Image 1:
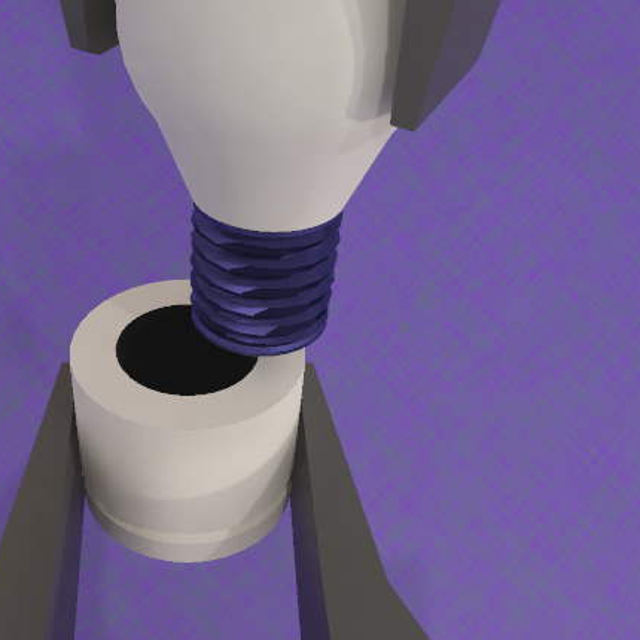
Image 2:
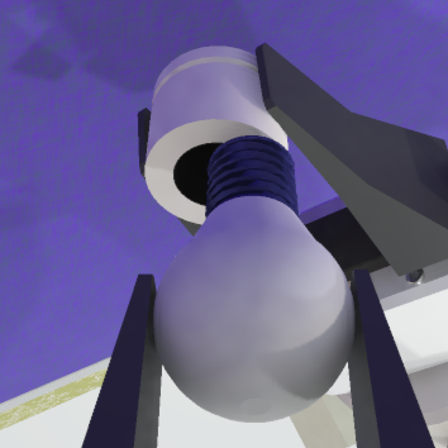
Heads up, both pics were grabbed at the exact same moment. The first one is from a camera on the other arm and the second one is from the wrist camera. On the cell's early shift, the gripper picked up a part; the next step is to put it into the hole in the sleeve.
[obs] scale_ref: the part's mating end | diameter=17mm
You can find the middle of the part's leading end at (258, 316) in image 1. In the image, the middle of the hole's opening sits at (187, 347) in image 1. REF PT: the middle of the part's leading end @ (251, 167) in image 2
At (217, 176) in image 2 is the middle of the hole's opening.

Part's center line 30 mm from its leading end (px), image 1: (276, 75)
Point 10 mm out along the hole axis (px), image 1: (187, 280)
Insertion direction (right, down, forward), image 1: [0.00, 0.77, 0.64]
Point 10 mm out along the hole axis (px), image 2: (216, 212)
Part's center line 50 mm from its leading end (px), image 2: (255, 392)
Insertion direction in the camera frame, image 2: [-0.01, -0.75, 0.66]
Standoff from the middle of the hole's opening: 3.7 mm
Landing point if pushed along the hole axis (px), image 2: (250, 154)
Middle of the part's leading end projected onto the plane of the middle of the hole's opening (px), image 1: (257, 340)
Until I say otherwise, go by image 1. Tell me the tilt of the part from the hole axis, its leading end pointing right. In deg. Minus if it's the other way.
-0.6
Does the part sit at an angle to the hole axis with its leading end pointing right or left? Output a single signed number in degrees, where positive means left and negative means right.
0.6
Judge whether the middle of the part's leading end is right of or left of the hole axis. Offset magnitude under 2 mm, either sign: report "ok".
Right
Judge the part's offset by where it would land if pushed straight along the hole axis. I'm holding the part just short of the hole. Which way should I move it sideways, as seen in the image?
Left.
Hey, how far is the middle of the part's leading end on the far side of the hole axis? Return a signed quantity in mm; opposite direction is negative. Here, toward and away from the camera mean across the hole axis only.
1.7
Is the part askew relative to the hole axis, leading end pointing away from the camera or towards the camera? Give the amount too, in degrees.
Towards, 1.3 degrees
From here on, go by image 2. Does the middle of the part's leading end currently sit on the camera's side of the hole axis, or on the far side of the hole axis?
Camera's side
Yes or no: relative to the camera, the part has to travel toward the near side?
No
